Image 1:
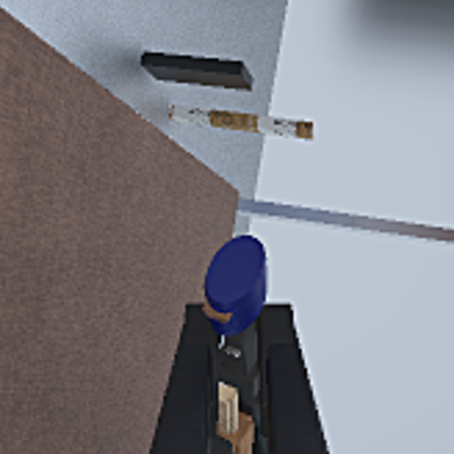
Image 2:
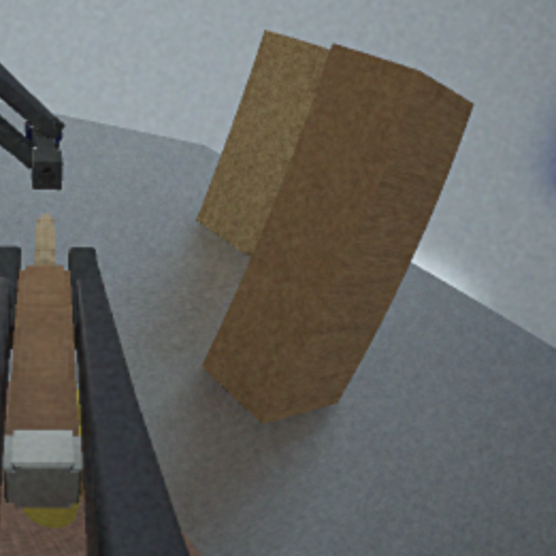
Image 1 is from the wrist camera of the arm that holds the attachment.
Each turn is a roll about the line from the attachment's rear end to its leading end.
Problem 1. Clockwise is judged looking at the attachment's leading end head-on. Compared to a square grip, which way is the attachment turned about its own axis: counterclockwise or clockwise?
Counterclockwise
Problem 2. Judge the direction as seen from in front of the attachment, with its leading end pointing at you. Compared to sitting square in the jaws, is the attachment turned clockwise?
No
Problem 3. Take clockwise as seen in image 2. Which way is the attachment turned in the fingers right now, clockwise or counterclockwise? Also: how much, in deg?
Counterclockwise, 27 deg
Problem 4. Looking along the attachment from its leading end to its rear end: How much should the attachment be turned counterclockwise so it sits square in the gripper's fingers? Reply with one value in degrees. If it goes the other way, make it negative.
-27
